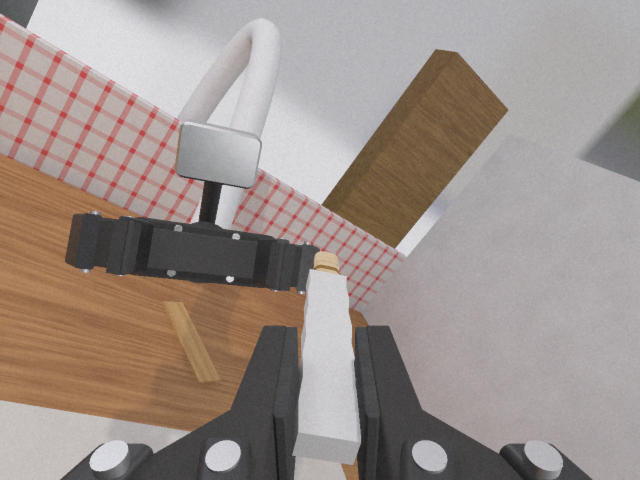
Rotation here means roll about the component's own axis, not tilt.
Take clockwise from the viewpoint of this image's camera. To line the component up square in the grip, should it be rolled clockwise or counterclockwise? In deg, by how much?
Counterclockwise, 13 degrees
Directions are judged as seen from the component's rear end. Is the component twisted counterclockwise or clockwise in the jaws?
Clockwise
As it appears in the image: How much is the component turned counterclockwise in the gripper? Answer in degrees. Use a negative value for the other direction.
-13
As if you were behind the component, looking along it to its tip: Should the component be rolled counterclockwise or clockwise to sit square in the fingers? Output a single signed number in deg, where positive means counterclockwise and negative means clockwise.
13
